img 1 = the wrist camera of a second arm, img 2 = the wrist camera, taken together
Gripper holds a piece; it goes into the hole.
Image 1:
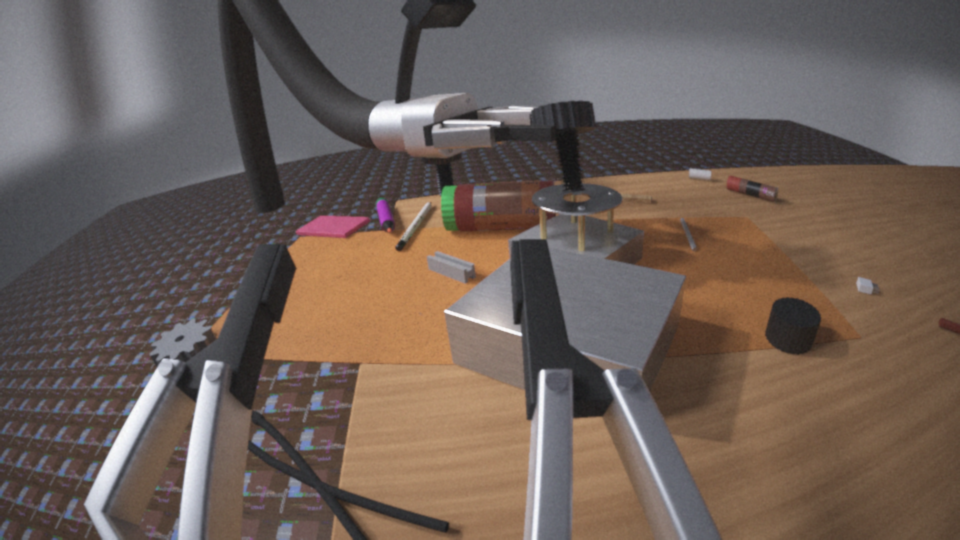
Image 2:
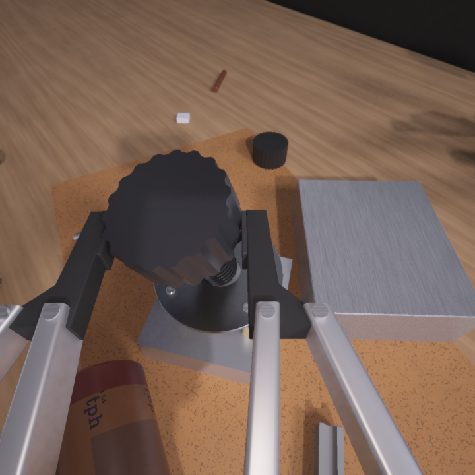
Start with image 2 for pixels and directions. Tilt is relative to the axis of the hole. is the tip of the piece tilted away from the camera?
yes
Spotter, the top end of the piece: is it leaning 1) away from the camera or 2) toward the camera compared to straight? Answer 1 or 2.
2
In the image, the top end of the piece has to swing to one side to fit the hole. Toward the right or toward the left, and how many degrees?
Toward the right, 15°
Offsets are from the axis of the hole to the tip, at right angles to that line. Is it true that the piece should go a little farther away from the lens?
Yes
